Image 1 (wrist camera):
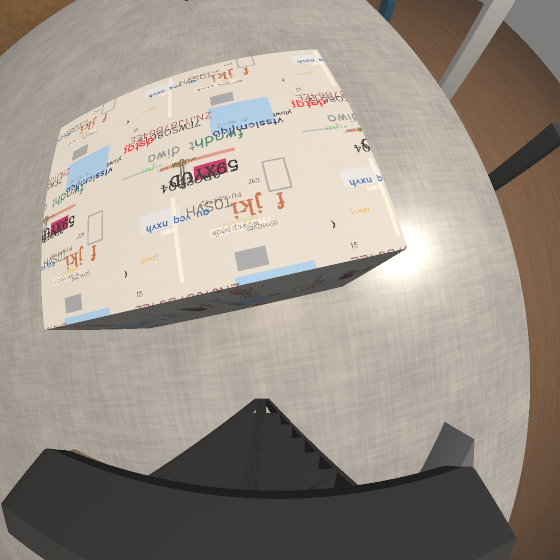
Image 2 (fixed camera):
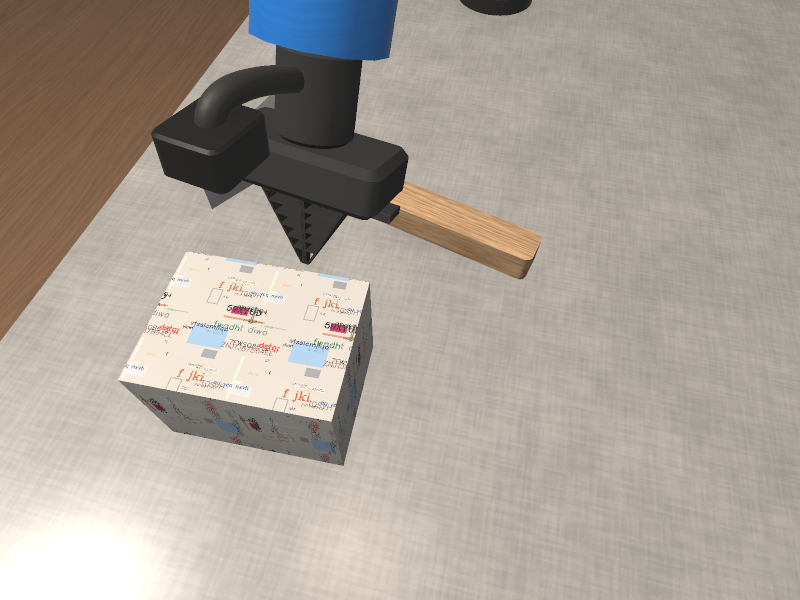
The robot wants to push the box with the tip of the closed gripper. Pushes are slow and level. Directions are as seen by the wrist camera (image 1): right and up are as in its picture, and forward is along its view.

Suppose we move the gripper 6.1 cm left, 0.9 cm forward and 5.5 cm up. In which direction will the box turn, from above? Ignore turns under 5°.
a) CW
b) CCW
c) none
a

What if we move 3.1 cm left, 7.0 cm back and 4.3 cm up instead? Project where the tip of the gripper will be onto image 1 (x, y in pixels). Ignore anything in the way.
(68, 333)

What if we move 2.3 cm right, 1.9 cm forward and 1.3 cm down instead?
(309, 408)
